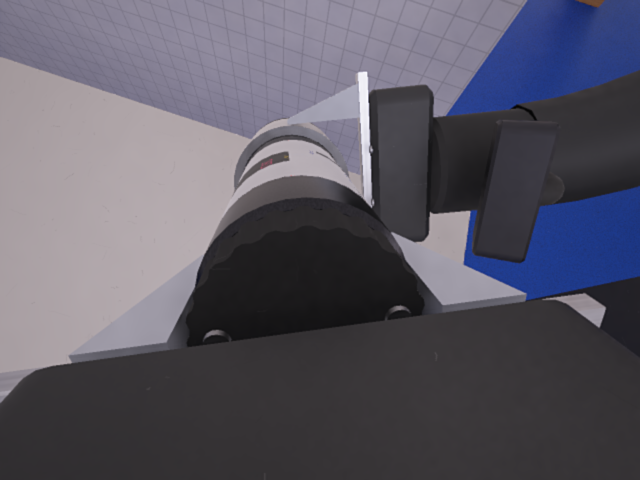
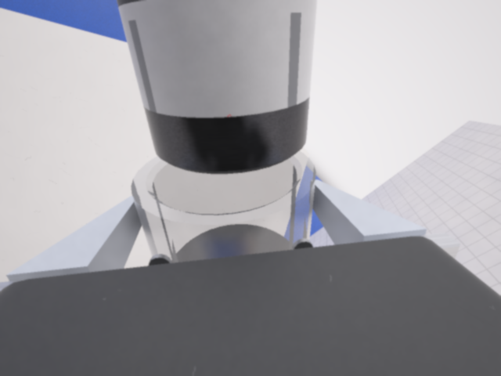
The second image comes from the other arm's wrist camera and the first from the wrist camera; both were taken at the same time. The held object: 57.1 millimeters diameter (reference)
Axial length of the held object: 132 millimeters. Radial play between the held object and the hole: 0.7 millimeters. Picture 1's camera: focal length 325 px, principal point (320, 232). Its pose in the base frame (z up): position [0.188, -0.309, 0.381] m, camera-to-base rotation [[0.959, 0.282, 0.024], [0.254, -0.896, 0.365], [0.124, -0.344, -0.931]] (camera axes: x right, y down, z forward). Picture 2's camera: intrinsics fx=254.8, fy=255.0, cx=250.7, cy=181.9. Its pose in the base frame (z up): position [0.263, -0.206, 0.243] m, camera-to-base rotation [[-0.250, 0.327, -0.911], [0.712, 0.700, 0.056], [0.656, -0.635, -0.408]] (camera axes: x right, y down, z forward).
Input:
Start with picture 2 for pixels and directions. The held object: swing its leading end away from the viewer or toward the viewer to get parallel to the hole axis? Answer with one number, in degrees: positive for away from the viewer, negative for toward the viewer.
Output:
-0.7
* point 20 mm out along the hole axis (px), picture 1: (293, 195)
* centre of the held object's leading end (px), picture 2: (231, 141)
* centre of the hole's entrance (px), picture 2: (225, 167)
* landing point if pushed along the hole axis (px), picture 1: (292, 180)
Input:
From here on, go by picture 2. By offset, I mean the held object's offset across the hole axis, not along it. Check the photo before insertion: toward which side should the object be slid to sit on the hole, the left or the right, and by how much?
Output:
The left, 3.5 mm
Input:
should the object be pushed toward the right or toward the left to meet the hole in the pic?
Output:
toward the left
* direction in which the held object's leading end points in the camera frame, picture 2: [0.04, 0.86, 0.51]
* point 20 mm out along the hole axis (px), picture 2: (220, 120)
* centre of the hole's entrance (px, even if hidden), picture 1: (292, 185)
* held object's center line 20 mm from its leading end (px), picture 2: (227, 87)
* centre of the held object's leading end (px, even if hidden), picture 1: (292, 185)
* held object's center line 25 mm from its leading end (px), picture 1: (294, 197)
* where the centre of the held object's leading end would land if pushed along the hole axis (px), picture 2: (233, 167)
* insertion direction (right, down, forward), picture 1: [-0.10, -0.39, 0.91]
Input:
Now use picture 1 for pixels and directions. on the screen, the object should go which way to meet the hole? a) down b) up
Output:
a
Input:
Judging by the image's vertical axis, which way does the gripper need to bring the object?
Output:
Down
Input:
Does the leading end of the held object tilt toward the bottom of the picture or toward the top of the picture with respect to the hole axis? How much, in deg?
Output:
0.1° up
